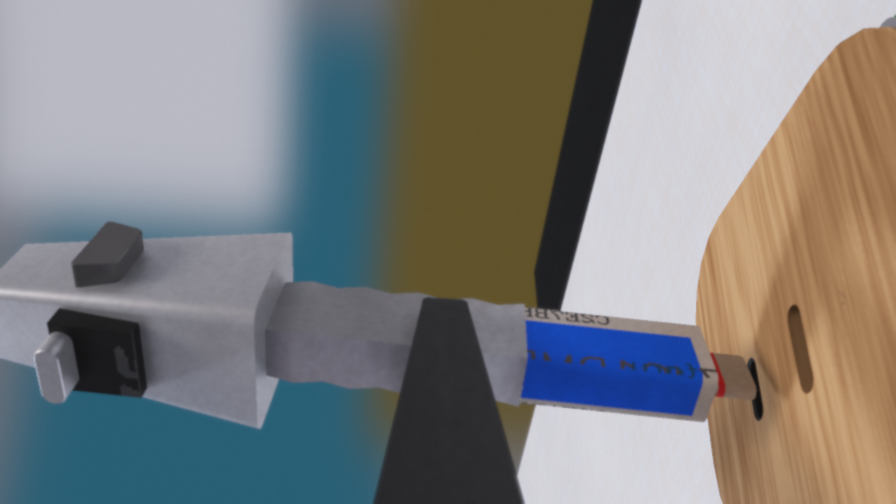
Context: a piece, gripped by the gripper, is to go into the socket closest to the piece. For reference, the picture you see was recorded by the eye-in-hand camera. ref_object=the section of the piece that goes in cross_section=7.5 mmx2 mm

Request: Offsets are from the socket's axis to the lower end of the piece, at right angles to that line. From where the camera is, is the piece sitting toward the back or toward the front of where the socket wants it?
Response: front
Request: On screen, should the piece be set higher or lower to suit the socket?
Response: lower
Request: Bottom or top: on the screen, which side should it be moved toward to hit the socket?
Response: bottom
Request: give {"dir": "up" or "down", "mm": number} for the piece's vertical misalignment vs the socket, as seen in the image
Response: {"dir": "up", "mm": 1.3}
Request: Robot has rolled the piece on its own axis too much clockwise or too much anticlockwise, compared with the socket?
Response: anticlockwise
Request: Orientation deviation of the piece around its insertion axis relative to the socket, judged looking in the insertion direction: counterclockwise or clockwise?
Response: counterclockwise
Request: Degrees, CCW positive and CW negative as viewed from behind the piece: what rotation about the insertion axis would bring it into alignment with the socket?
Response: -28°
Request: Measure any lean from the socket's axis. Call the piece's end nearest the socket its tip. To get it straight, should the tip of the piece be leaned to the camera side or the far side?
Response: Lean it 2° to the far side.
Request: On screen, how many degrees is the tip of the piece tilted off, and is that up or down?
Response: 3°, down
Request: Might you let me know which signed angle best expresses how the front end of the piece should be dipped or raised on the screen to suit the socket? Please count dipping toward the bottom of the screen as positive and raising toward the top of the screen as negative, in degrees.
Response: -3°
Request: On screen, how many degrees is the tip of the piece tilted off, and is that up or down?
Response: 3°, down
